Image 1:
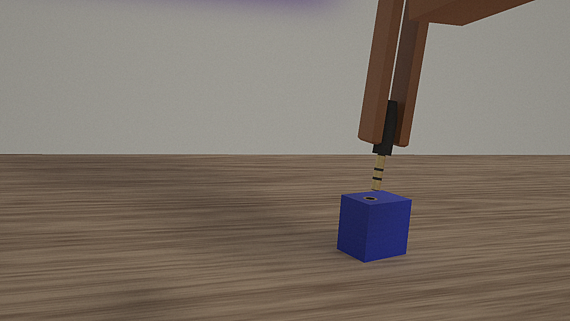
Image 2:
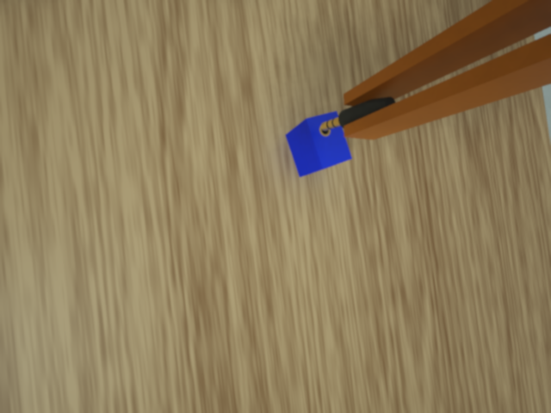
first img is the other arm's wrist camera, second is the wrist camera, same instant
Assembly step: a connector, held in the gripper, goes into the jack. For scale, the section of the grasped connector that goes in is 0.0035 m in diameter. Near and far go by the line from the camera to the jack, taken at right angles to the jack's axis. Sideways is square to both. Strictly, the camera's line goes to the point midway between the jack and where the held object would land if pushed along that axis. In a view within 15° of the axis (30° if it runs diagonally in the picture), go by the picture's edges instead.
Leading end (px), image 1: (374, 190)
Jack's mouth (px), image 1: (370, 198)
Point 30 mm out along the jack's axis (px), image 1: (377, 121)
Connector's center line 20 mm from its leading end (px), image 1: (384, 138)
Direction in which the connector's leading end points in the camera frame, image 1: [-0.17, 0.98, 0.06]
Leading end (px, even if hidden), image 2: (323, 126)
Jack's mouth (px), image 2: (325, 130)
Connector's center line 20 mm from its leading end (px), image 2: (357, 115)
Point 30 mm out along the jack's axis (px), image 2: (372, 100)
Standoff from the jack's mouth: 4 mm
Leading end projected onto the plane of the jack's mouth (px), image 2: (318, 130)
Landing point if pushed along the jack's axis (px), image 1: (374, 200)

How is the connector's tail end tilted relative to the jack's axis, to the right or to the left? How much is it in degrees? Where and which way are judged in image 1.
5 degrees right

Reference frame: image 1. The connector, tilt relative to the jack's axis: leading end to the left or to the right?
Left

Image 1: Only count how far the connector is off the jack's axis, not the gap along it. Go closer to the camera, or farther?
Farther.

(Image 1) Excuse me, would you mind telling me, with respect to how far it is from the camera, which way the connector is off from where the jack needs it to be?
Too near the camera

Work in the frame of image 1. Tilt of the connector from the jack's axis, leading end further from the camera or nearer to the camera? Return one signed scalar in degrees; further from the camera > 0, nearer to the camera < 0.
-8

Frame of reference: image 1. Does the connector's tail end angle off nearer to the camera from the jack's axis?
No
